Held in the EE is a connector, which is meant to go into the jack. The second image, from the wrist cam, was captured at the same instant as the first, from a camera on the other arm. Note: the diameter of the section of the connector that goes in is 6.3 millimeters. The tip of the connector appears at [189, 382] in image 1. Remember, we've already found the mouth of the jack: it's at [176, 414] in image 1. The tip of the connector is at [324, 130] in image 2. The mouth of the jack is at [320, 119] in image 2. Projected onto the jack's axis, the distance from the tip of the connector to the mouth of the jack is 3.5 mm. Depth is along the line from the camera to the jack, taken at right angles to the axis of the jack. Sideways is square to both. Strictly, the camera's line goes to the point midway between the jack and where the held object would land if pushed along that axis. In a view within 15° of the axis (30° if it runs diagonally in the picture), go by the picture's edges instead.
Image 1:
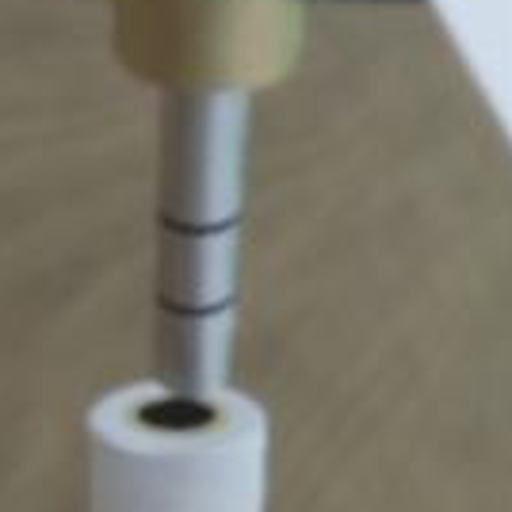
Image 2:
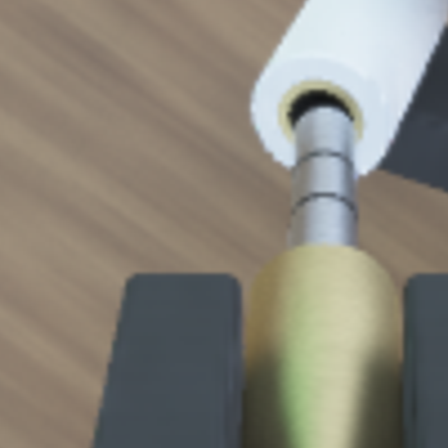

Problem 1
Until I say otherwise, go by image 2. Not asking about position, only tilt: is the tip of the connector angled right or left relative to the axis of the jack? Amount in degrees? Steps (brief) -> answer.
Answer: Tip at [324, 130]
30 mm back along its center line: [323, 304]
If it were straight, that would be at [239, 292]
The difference has a component of 79.7 px right
At about 11.28 px/mm, that's 79.7 / 11.28 = 7.1 mm
Its rear end leans asin(7.1 / 30) = 14° that way, so its tip points left
Final answer: left, 14°
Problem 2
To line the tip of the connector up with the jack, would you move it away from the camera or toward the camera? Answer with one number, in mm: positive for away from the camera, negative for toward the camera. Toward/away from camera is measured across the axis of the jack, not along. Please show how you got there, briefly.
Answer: Image 2: tip at [324, 130], jack at [320, 119]
Image 1: tip at [189, 382], jack at [176, 414]
Let g be the gap along the axis, d the offset away from image 2's camera, and s the offset to the right in image 2
s ≈ 0.9 mm
In image 2 it looks 0.8 mm out along the axis: 0.54 g + 0.84 d = 0.8
In image 1 it looks 2.7 mm out along the axis: 0.91 g + 0.09 d - 0.4 s = 2.7
Solving: g = 3.5 mm, d = -1.3 mm
Final answer: 1.3
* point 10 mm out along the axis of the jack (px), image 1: [176, 305]
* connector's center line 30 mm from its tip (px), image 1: [205, 49]
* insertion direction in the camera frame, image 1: [0.01, 0.86, 0.50]
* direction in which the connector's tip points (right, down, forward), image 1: [-0.01, 0.71, 0.70]
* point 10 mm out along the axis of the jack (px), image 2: [294, 167]
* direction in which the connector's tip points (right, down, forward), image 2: [0.03, -0.58, 0.81]
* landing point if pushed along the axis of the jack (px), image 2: [333, 114]
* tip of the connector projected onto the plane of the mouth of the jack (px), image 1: [189, 420]
